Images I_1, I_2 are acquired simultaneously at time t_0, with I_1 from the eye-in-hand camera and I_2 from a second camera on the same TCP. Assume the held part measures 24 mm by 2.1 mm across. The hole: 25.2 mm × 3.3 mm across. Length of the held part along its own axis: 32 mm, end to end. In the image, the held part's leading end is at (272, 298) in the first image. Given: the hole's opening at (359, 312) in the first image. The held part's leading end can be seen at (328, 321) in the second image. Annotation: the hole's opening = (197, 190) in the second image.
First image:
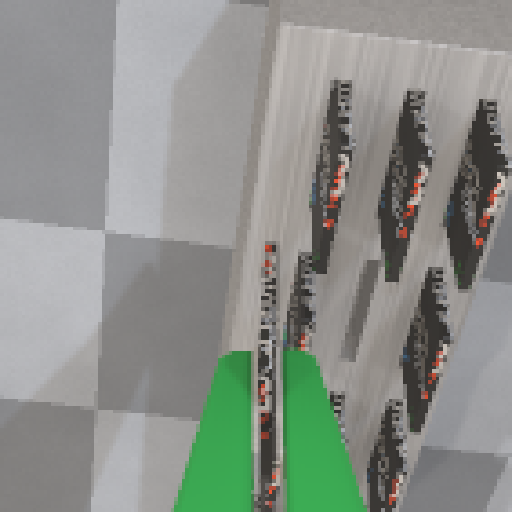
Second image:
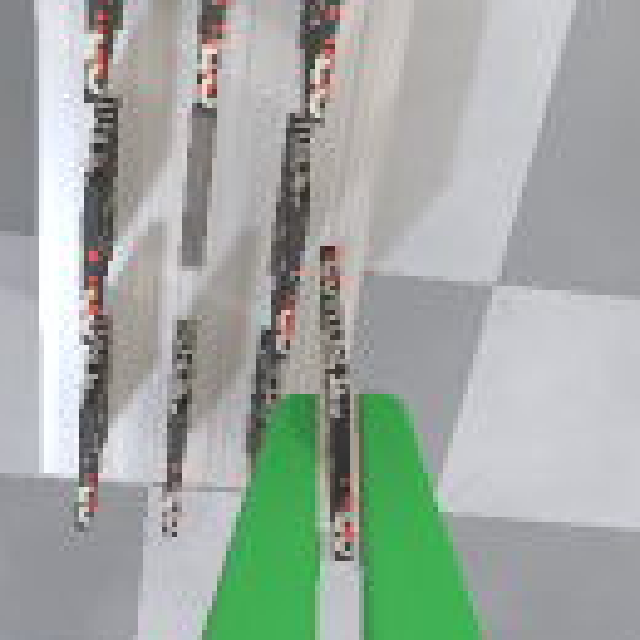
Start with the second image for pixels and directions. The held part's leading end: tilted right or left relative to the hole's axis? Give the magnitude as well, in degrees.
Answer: 1 degree left

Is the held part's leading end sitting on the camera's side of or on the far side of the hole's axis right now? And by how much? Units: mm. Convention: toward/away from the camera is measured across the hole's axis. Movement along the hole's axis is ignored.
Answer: 12.0 mm to the far side

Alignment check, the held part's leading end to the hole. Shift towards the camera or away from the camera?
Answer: Towards

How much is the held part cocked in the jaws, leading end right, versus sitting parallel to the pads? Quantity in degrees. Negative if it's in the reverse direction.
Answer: -2

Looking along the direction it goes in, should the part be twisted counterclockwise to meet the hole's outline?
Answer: No.

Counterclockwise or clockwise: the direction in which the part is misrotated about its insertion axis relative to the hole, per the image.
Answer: counterclockwise

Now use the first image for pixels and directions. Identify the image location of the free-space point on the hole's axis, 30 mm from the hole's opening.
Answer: (368, 422)

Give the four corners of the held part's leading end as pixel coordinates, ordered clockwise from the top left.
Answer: (265, 242), (277, 242), (278, 349), (266, 349)

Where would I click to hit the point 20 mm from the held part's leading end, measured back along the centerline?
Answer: (268, 374)

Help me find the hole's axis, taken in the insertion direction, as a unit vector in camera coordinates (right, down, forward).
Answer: [0.03, -0.71, 0.71]

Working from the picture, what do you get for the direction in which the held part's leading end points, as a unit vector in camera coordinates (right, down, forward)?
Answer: [0.05, -0.71, 0.71]

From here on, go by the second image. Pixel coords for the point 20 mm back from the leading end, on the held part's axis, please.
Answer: (336, 423)

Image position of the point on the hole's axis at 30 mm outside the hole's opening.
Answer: (186, 333)

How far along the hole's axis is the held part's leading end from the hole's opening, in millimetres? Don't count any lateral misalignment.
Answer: 11.9 mm

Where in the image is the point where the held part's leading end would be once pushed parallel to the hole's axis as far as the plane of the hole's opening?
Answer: (327, 267)

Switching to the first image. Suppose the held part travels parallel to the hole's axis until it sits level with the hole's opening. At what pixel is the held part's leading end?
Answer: (272, 258)

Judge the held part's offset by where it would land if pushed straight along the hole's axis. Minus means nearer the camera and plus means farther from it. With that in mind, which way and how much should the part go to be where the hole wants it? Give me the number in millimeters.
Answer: +13.9 mm

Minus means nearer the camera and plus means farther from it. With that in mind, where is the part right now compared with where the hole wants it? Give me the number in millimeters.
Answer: -13.9 mm
